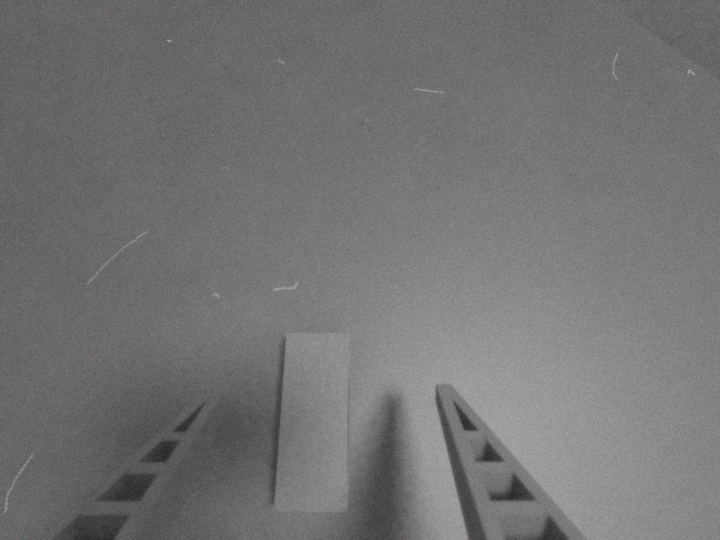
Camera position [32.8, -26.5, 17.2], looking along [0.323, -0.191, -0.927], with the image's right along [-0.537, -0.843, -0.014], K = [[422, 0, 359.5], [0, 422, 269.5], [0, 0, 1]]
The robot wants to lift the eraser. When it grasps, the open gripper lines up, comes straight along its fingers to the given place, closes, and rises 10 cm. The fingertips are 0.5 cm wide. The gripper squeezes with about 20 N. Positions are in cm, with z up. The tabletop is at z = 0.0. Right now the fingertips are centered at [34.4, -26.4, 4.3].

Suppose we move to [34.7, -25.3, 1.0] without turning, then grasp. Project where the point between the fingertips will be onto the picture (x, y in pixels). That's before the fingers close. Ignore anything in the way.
[308, 410]

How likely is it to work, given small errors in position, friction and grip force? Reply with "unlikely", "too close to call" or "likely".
likely

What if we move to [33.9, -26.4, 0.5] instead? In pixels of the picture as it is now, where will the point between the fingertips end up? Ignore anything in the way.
[346, 414]

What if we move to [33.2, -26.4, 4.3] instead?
[353, 429]
